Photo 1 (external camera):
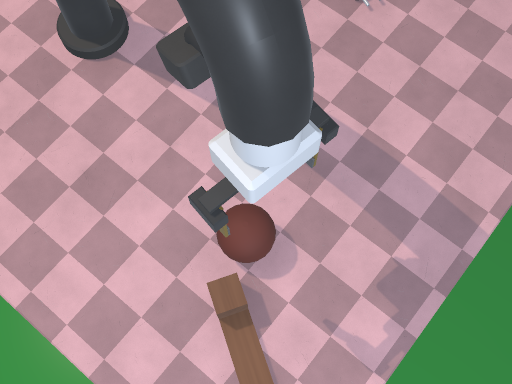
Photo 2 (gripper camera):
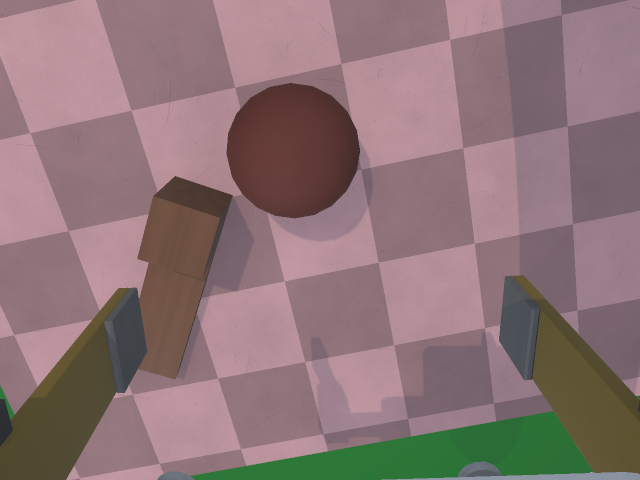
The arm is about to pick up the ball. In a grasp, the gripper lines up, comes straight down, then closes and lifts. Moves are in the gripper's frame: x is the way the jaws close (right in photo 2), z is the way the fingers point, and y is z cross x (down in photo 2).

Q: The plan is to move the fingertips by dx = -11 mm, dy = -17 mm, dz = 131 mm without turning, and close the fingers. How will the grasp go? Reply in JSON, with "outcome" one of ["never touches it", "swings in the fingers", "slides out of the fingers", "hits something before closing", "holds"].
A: {"outcome": "holds"}

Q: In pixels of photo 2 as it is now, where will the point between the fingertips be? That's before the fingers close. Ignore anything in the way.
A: (293, 154)

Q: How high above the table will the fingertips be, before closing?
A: 40 mm
